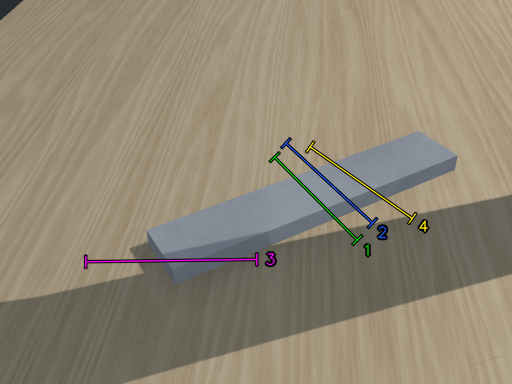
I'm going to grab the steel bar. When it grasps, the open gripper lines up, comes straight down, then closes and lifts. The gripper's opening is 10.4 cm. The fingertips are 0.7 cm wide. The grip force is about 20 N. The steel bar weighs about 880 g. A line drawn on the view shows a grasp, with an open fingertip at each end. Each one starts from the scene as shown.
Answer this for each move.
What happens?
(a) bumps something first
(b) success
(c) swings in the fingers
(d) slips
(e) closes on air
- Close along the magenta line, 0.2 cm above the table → d
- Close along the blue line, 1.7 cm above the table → e
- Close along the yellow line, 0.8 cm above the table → c
